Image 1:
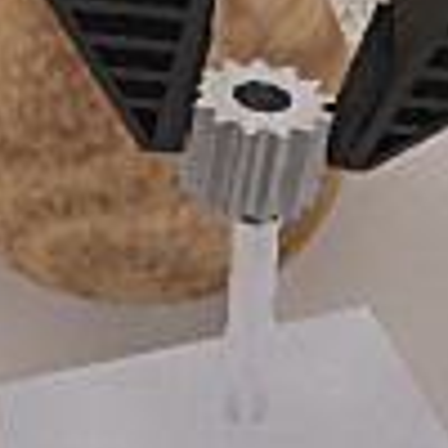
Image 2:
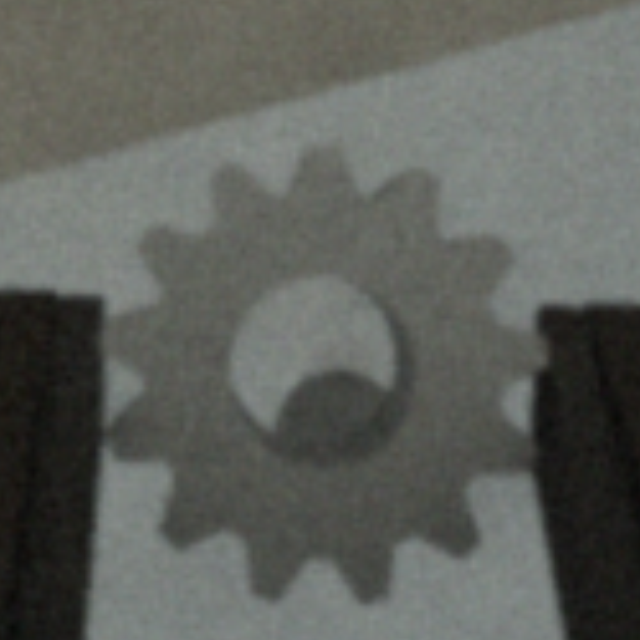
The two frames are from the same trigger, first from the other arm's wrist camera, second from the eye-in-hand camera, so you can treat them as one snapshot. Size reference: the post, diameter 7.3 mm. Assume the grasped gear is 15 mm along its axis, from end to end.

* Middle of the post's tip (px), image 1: (256, 210)
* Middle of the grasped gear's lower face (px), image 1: (245, 183)
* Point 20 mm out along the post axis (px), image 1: (261, 102)
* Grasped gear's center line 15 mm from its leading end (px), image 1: (261, 99)
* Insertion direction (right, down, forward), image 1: [0.02, 0.72, 0.69]
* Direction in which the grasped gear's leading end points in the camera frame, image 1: [-0.11, 0.77, 0.63]
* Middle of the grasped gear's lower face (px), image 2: (311, 357)
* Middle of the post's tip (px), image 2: (340, 438)
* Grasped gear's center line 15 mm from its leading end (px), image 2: (322, 371)
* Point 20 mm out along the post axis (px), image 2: (306, 502)
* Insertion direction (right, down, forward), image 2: [0.14, 0.14, 0.98]
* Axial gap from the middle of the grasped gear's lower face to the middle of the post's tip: 2 mm
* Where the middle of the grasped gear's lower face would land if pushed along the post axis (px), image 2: (314, 353)
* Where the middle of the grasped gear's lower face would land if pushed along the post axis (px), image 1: (245, 192)
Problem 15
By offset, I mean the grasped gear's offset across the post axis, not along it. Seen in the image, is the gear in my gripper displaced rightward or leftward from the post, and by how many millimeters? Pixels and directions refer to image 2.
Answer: Leftward, 1 mm
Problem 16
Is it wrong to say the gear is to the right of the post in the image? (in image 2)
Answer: Yes
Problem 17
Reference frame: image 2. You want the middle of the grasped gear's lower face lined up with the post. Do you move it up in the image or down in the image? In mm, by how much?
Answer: Down, 5 mm
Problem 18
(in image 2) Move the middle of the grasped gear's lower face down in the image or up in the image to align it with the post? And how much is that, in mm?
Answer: Down, 5 mm
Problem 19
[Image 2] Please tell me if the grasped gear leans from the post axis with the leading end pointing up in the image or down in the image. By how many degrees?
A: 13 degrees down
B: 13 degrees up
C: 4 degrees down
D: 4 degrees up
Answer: C
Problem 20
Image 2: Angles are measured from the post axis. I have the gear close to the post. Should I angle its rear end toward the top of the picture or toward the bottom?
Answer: Bottom
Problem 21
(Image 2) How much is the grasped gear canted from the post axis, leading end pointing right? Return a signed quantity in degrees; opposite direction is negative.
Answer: -7
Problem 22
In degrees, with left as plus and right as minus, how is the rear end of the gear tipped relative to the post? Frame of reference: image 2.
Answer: -7°
